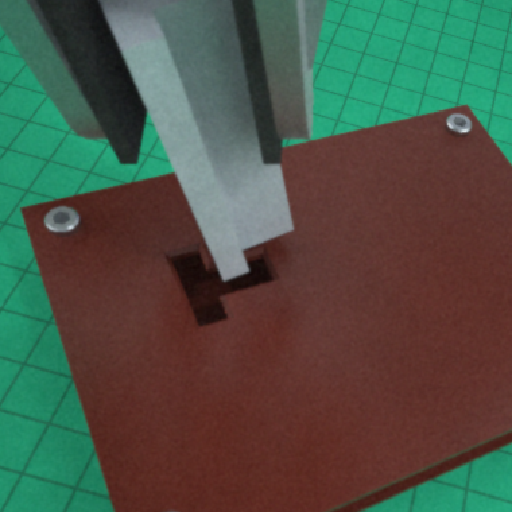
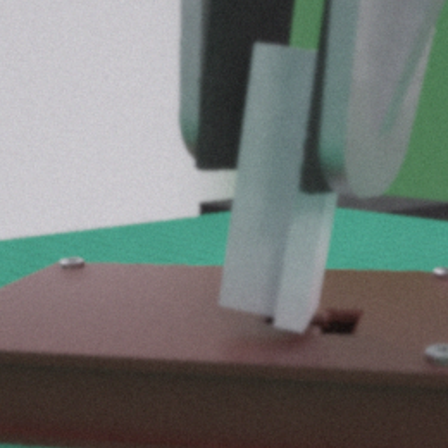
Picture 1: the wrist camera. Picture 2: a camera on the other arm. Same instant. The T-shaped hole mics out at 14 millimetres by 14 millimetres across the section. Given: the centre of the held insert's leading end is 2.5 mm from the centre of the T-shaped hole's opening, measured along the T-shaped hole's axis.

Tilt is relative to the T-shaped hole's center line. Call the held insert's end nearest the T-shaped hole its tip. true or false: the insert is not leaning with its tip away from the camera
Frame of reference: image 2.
false
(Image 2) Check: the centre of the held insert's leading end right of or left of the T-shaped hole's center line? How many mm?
Left, 6 mm
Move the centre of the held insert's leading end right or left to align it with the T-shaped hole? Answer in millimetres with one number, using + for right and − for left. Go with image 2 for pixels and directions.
6
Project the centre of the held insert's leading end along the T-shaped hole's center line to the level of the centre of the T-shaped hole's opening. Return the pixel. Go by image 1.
(249, 244)
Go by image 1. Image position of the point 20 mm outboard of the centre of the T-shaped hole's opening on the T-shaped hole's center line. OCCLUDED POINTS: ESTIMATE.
(215, 180)
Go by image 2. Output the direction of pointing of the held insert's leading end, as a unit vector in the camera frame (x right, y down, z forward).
[-0.13, 0.93, 0.34]
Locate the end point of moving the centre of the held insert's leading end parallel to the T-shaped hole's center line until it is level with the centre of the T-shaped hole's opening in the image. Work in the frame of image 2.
(266, 326)
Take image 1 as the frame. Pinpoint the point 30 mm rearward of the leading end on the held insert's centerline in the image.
(191, 56)
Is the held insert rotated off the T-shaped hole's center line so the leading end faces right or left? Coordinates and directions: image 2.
Left
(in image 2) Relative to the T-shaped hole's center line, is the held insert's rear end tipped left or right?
Right
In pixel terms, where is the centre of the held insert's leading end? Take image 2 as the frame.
(266, 309)
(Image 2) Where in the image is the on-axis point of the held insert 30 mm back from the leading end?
(298, 104)
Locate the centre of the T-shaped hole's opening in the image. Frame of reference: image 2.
(308, 319)
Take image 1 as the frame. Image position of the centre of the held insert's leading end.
(249, 233)
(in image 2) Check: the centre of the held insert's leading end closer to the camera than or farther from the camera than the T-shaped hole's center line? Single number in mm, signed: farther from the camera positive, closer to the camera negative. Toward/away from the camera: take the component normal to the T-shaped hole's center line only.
-4
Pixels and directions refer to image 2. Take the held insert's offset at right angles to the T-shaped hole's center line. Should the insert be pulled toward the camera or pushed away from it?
pushed
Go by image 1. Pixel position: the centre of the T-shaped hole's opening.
(226, 275)
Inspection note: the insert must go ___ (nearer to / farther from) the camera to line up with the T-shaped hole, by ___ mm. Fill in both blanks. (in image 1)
Nearer to, 6 mm
